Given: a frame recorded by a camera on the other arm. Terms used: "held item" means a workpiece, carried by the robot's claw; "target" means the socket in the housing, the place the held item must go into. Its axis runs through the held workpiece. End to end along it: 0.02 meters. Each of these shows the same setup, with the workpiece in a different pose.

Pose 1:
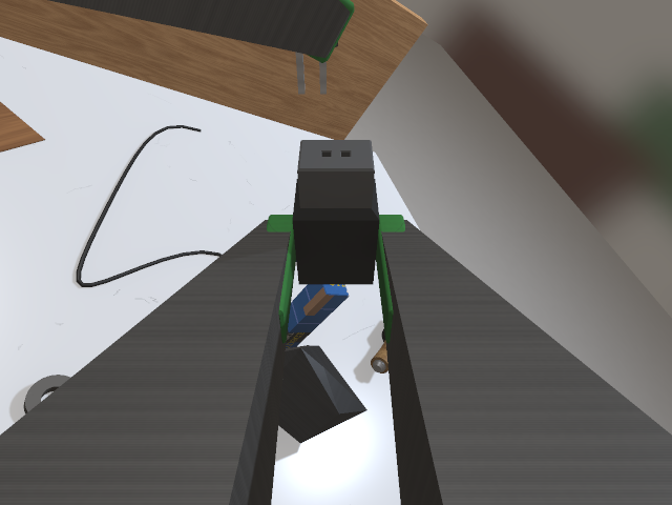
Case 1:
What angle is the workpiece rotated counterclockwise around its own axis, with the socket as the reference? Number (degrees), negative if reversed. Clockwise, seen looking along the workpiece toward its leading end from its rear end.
1
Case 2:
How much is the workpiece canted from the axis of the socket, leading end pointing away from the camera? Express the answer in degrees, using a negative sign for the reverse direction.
1
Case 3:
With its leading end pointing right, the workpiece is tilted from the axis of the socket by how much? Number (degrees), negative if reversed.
0
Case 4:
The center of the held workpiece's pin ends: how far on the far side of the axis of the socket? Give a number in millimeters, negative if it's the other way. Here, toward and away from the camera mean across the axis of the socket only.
0
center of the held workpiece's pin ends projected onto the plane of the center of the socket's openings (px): (315, 153)

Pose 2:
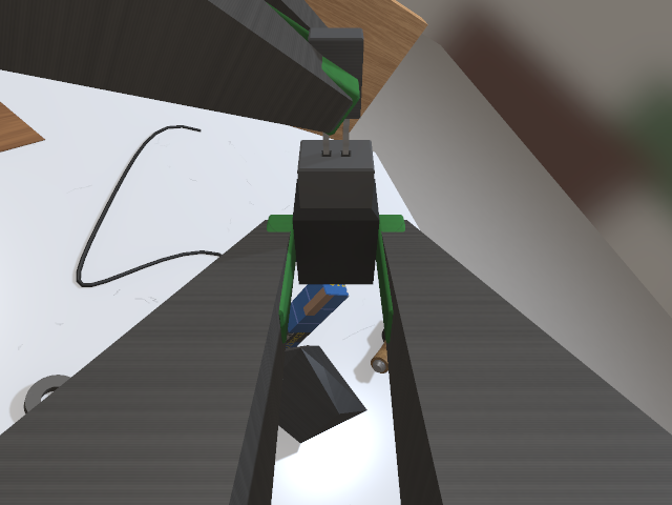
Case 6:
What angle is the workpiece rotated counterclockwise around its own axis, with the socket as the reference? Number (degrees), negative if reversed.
0
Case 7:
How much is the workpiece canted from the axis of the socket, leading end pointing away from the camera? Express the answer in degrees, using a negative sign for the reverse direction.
0
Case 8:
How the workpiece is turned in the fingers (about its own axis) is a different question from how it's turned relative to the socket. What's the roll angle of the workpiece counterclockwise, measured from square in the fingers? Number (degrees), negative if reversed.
0
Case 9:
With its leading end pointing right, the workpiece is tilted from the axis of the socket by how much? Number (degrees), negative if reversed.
0
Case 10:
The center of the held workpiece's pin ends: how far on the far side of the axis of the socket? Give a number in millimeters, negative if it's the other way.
0
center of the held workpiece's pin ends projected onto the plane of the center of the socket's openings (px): (335, 153)

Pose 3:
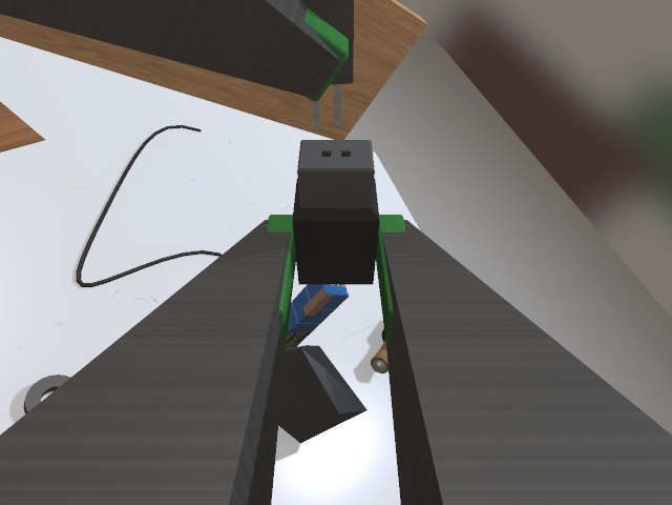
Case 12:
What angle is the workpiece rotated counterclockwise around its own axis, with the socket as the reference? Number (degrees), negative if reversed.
3
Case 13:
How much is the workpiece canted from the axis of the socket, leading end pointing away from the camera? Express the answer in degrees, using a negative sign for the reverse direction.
0
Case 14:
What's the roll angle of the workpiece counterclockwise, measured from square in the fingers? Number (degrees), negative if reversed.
6
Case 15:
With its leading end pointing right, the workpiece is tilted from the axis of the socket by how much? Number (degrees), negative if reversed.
1
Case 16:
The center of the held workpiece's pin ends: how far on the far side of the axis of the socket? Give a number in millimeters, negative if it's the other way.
-3
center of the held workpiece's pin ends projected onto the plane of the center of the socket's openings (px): (327, 162)

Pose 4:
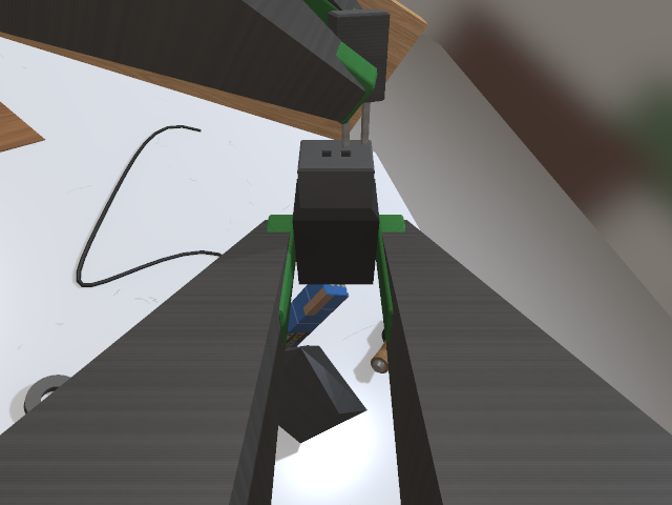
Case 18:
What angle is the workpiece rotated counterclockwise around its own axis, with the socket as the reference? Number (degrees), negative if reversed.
18
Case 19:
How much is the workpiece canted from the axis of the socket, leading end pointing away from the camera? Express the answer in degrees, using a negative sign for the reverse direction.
-10
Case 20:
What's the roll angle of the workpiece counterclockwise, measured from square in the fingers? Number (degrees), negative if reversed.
28
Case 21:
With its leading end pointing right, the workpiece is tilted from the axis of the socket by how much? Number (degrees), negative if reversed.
0
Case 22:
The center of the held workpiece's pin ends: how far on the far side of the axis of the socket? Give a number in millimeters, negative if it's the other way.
-1
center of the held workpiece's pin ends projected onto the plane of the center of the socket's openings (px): (354, 158)

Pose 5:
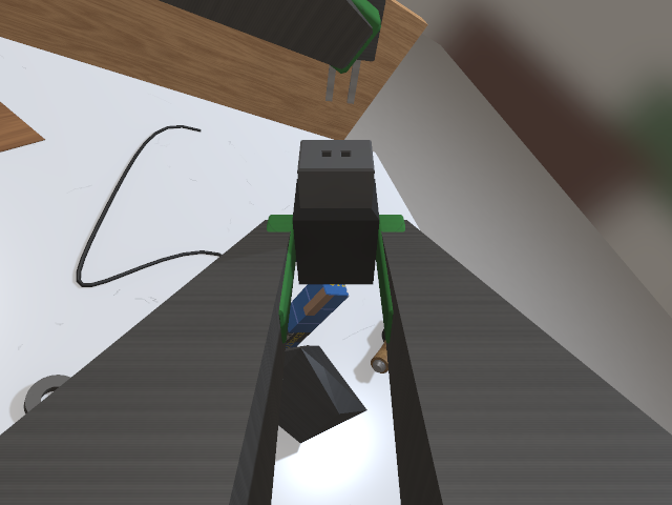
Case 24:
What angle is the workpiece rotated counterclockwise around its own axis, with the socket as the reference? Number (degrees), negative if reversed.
0
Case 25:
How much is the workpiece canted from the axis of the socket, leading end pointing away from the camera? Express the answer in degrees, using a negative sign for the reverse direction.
3
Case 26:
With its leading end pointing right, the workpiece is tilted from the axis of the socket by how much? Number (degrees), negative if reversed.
-7
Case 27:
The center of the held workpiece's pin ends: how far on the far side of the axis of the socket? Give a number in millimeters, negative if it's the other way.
-1
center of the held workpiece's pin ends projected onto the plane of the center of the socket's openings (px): (339, 156)
